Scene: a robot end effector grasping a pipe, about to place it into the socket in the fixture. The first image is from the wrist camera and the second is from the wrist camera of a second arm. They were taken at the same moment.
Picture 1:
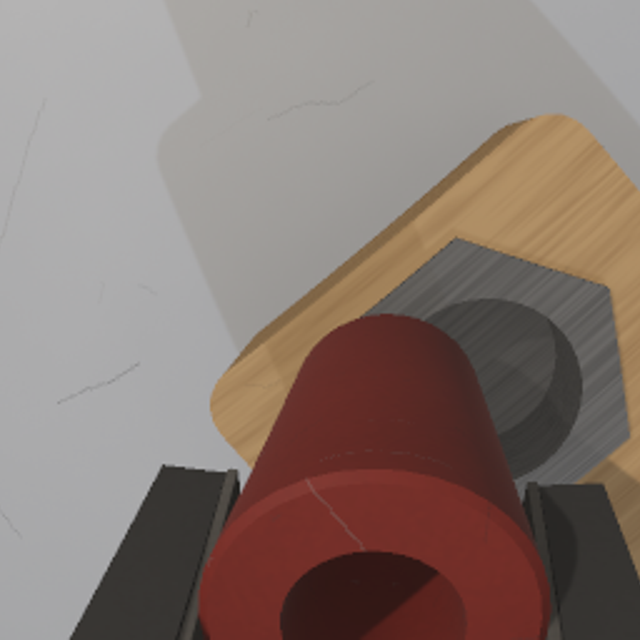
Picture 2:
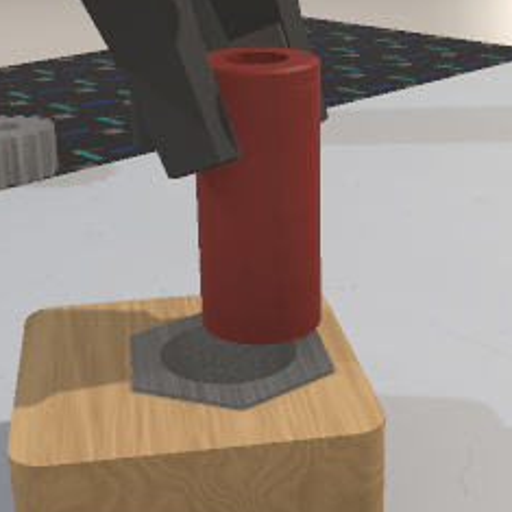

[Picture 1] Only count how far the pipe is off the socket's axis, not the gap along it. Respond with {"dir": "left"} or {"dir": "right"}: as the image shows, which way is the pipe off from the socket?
{"dir": "left"}
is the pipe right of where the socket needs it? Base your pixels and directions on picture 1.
no
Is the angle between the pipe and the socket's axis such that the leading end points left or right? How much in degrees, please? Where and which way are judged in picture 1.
0°
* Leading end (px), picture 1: (386, 403)
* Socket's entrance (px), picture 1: (483, 395)
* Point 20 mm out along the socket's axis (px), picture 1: (499, 439)
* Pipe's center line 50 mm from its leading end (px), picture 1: (377, 557)
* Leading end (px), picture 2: (261, 318)
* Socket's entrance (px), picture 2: (228, 351)
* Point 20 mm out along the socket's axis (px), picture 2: (225, 270)
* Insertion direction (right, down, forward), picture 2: [0.02, 0.94, 0.33]
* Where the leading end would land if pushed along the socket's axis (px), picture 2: (261, 326)
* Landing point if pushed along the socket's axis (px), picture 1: (386, 399)
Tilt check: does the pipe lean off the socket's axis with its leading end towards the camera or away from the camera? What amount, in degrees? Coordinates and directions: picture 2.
0°
